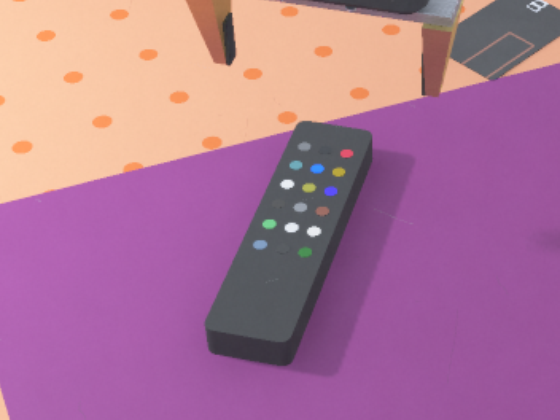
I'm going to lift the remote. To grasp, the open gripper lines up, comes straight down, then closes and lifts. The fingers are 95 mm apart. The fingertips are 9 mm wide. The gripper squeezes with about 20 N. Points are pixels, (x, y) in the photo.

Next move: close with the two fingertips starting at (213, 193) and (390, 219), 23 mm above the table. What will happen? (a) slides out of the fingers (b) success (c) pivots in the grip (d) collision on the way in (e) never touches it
e
